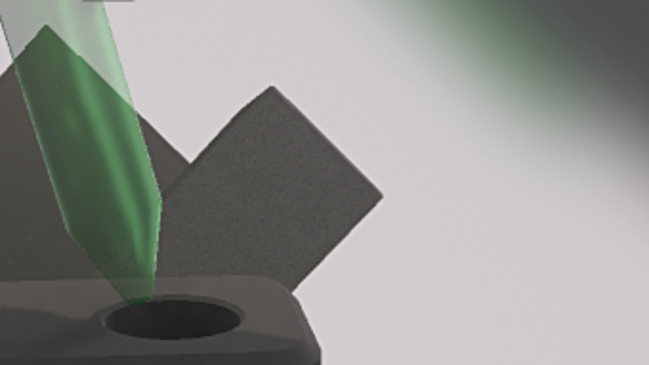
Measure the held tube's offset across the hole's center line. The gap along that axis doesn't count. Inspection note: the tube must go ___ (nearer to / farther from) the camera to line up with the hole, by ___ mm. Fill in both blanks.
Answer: Nearer to, 1.2 mm
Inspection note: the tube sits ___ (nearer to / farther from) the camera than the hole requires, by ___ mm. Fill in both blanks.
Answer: Farther from, 1.2 mm
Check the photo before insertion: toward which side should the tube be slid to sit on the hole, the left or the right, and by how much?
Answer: The right, 3.3 mm
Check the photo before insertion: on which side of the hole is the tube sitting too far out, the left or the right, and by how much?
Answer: The left, 3.3 mm
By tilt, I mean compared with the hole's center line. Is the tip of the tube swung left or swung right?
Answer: It's swung right.
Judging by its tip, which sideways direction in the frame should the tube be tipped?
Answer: Left
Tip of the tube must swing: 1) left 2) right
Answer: 1
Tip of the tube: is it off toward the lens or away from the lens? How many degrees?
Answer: Toward the lens, 11°
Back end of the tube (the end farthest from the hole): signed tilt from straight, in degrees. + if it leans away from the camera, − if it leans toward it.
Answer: 11°
